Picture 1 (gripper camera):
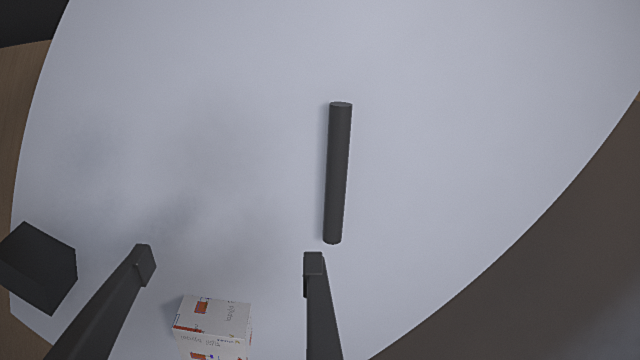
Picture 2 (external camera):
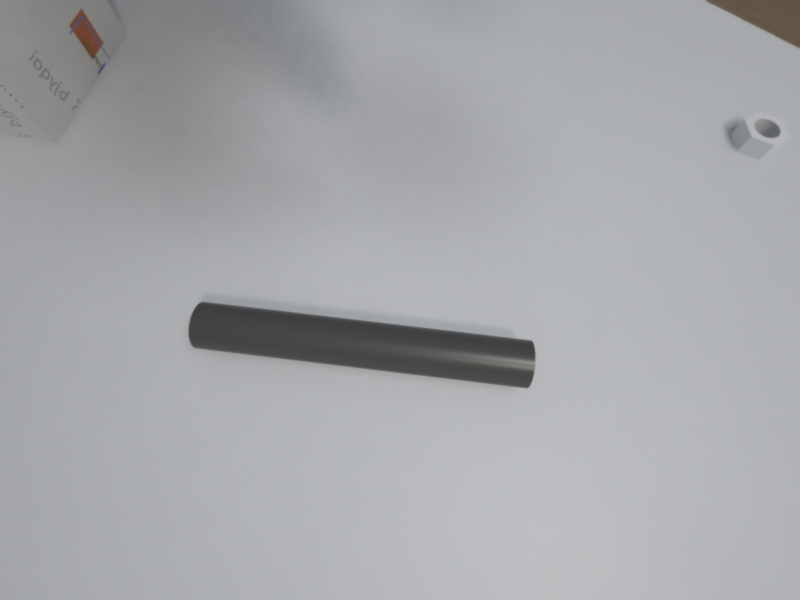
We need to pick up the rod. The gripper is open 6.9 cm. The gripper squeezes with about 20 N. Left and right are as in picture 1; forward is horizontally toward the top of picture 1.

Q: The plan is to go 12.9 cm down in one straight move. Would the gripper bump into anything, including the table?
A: No.
